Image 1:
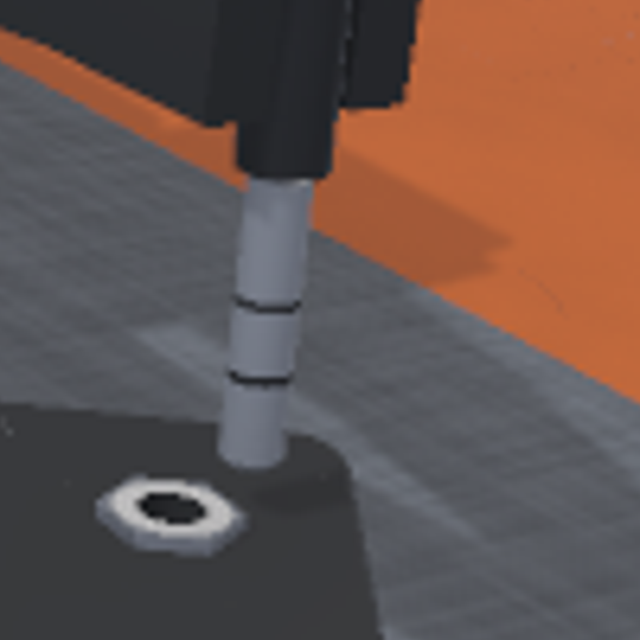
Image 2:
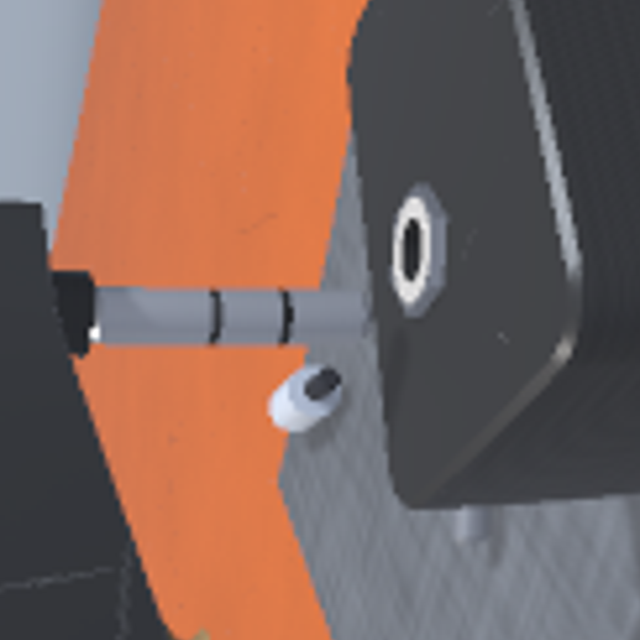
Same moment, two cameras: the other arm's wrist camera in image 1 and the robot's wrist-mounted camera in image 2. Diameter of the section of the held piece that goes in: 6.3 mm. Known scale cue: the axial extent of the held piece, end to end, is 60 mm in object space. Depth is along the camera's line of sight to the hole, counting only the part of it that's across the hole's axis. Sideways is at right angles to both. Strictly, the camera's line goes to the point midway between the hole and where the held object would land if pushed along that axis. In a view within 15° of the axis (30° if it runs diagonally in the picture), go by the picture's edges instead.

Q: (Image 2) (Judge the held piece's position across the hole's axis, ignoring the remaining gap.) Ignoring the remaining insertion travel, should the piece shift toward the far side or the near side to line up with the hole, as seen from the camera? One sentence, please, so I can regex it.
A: It should shift toward the near side.
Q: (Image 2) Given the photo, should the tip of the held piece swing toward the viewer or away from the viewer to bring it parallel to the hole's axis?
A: toward
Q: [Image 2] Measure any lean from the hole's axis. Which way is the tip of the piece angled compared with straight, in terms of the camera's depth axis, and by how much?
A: Away from the camera, 2°
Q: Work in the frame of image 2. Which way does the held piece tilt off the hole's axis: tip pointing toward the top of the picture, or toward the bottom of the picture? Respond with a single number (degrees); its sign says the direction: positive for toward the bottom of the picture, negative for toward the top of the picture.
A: -1
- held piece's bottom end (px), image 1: (249, 463)
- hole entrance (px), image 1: (171, 508)
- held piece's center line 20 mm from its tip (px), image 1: (270, 268)
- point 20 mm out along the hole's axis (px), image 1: (197, 316)
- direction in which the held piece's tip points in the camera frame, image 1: [-0.09, 0.93, 0.37]
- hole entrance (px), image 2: (411, 250)
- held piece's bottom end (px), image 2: (364, 317)
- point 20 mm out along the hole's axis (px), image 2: (226, 246)
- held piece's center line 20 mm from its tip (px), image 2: (181, 317)
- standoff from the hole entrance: 3 mm
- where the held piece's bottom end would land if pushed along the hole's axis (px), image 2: (395, 316)
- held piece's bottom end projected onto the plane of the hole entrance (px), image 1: (244, 495)
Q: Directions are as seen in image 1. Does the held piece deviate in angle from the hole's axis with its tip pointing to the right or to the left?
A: right
